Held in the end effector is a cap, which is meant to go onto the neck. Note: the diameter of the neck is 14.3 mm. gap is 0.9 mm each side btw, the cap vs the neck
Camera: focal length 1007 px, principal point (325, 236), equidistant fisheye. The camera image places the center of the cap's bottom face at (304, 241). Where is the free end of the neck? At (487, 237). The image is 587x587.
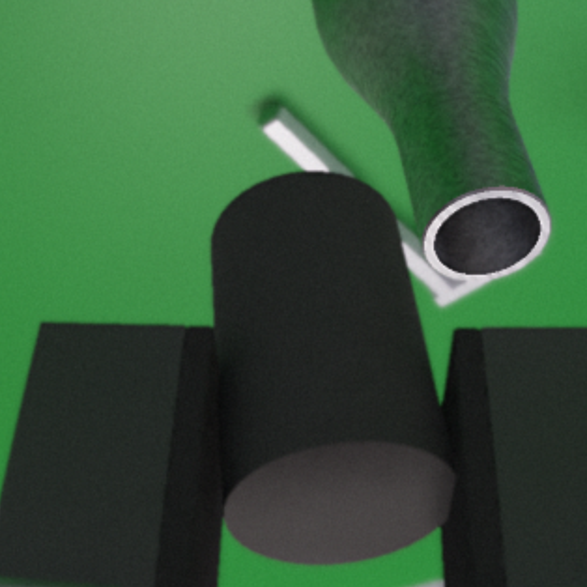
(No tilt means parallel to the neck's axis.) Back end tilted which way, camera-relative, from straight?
Toward the camera.
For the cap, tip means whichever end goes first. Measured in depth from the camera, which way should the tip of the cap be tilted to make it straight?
Toward the camera
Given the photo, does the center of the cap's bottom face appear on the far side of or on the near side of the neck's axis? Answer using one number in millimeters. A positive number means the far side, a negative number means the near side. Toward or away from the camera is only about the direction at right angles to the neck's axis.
-6.6
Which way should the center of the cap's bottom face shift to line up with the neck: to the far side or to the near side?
far side
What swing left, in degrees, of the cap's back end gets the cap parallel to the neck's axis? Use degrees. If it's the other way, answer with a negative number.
0.9
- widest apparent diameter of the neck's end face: 133 px
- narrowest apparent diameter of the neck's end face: 90 px
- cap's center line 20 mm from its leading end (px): (327, 399)
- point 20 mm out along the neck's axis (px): (531, 390)
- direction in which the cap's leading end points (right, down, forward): [-0.11, -0.68, 0.72]
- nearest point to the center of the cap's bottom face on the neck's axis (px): (490, 246)
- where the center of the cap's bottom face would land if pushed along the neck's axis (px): (303, 232)
